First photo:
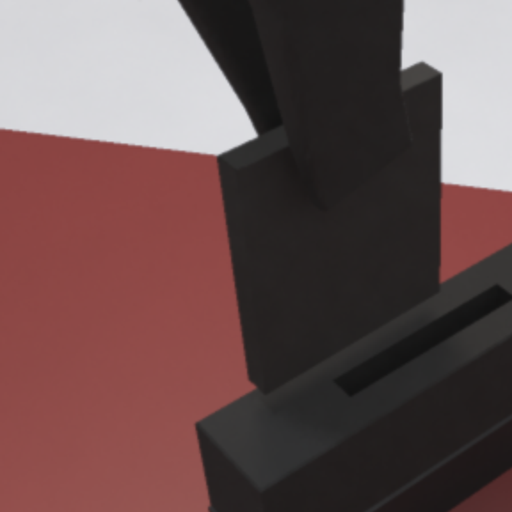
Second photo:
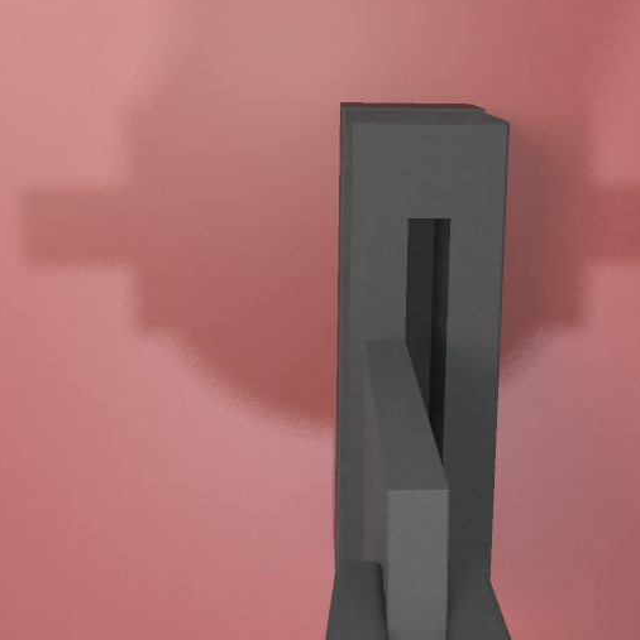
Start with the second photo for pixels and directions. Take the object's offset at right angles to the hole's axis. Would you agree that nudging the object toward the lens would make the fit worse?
No
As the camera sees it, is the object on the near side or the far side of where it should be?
the far side
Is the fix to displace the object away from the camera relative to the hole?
No
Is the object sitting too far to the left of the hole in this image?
Yes
